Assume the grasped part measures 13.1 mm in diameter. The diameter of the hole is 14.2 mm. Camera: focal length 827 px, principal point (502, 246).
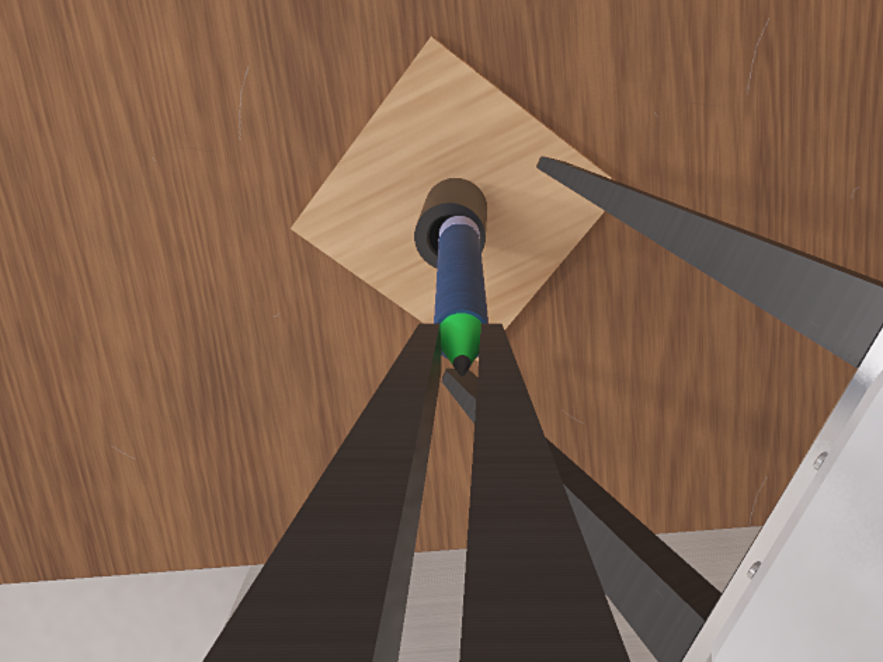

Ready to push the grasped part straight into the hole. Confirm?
No. Tilt the grasped part's rear end 3° to the left, pivoting on its leading end. Move the grasped part 3 mm to the left and 3 mm further from the camera. Then guide it straight in.
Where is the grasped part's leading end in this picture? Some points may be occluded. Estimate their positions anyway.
(459, 234)
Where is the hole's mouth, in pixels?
(449, 237)
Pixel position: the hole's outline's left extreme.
(429, 233)
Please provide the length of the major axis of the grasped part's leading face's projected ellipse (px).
34 px
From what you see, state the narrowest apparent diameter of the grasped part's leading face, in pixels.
32 px
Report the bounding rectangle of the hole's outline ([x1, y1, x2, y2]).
[428, 217, 471, 257]
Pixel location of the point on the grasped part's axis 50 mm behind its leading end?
(460, 285)
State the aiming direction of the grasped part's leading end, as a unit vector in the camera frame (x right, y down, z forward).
[-0.06, -0.29, 0.96]
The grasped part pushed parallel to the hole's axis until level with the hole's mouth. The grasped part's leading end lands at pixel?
(460, 230)
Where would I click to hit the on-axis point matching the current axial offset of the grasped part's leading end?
(449, 241)
